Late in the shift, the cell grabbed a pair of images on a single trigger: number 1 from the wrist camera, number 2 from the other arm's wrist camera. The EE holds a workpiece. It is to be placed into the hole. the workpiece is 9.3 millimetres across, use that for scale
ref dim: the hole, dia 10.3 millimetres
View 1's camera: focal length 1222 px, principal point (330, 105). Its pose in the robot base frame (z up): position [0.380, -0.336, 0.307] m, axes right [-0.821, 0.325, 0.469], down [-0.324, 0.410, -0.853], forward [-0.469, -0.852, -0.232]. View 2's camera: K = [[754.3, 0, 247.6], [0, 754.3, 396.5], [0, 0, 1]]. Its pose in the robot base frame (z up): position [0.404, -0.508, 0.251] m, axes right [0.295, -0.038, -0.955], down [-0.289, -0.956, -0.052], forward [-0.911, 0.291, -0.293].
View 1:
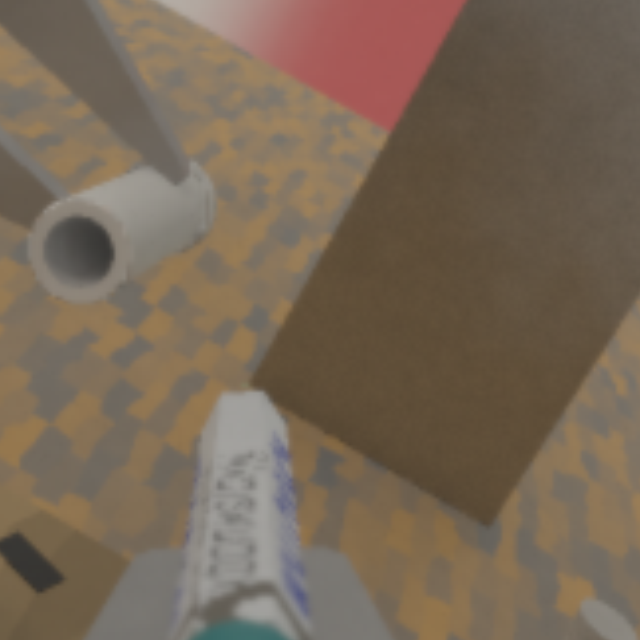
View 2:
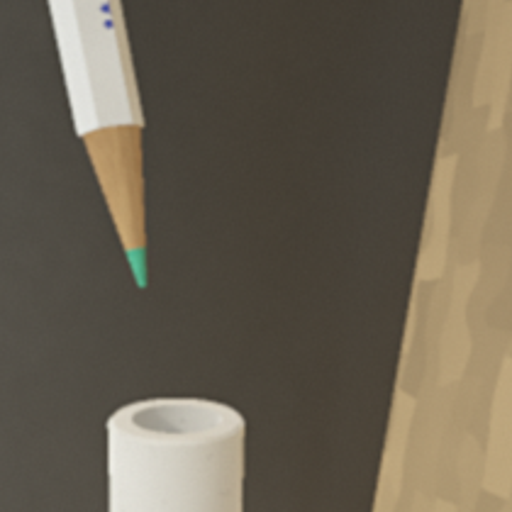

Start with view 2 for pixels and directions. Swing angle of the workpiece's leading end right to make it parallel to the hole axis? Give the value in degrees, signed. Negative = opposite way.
-11
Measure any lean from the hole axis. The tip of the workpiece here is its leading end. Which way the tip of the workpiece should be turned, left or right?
It should be turned to the left.
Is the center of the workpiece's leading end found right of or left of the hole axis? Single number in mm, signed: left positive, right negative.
4
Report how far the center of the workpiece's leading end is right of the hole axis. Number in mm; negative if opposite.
-4
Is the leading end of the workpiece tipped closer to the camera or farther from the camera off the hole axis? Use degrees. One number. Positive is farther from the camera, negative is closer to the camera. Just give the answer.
-6
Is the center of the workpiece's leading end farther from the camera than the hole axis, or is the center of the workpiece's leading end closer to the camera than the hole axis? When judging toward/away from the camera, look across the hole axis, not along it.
farther
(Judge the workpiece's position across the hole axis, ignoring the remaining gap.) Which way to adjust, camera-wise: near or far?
Near.
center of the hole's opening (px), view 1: (78, 252)
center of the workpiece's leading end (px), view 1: (244, 386)
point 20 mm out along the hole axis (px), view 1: (23, 282)
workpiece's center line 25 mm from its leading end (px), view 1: (244, 435)
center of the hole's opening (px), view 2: (176, 418)
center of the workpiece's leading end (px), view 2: (143, 286)
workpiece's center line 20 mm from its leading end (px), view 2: (114, 144)
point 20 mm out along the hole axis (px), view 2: (177, 239)
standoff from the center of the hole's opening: 10 mm
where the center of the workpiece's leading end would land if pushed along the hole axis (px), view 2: (143, 354)
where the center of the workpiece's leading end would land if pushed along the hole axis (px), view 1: (260, 364)
